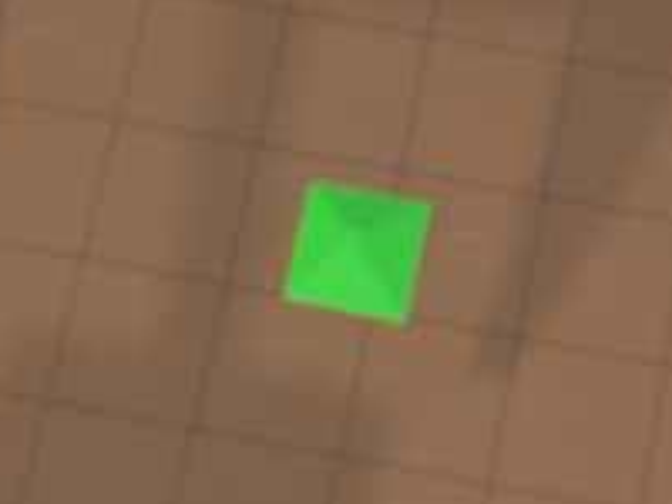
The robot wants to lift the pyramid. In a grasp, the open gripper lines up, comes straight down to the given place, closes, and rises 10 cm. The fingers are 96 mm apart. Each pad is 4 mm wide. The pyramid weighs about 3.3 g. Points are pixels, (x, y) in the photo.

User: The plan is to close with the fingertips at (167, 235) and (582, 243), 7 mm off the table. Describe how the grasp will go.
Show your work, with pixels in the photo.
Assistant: Way in: clear.
The fingers overlap it by 4 mm from their tips.
They meet a corner or a slope.
That's too steep for friction to hold.
Answer: It slips out of the fingers as they lift.
